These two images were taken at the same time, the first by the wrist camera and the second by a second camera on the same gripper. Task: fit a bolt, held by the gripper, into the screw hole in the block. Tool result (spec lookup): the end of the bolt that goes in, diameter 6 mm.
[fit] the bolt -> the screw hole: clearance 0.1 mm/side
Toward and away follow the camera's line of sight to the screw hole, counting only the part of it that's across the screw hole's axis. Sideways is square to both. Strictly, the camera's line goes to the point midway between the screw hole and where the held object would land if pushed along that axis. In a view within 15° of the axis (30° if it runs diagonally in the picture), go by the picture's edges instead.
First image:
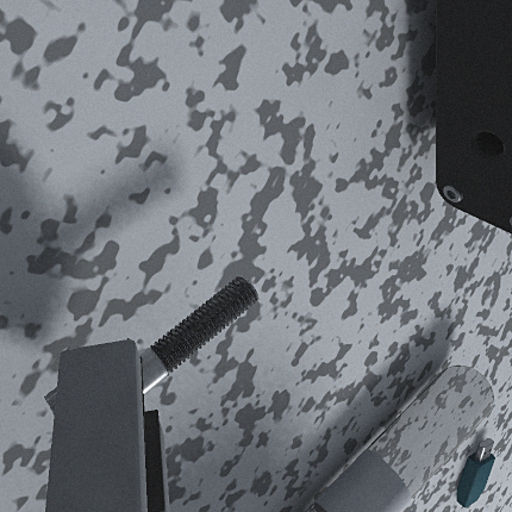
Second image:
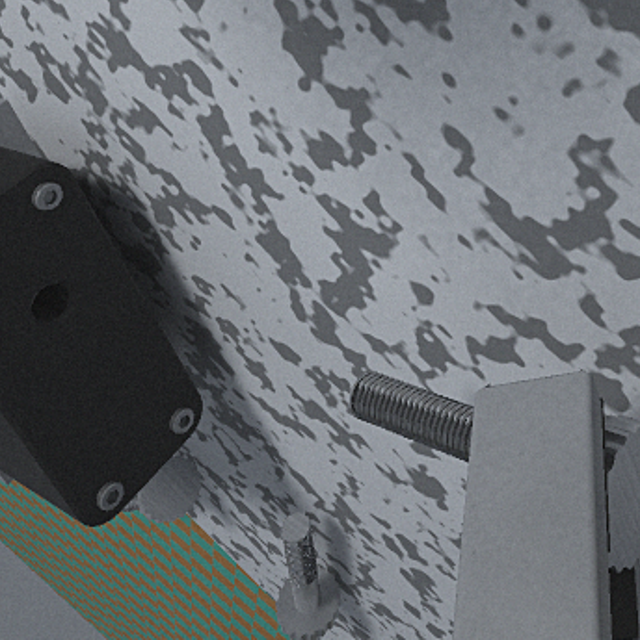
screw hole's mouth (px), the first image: [487, 145]
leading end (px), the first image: [248, 288]
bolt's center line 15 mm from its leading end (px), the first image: [189, 336]
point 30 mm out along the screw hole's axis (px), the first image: [398, 209]
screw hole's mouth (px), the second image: [53, 304]
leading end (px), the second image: [364, 394]
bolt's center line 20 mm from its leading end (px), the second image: [479, 437]
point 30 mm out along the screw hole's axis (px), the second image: [164, 353]
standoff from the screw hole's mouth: 66.2 mm
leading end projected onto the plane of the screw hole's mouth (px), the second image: [81, 279]
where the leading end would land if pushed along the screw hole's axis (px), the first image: [463, 138]
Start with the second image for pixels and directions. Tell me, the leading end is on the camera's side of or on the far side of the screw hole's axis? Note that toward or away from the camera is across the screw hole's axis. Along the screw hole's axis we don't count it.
far side
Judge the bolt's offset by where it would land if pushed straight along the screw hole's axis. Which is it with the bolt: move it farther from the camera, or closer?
Move it closer to the camera, 2.2 mm.
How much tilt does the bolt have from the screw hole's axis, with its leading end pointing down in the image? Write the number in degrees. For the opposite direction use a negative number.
+1
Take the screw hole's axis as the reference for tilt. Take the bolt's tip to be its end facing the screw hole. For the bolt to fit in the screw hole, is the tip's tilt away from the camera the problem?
Yes
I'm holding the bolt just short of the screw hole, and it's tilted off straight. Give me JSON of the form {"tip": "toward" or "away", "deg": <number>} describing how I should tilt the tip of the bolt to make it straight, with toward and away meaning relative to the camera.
{"tip": "toward", "deg": 4}
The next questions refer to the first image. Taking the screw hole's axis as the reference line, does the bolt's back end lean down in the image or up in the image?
down
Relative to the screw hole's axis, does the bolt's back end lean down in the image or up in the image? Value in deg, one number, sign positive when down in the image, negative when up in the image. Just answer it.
+4
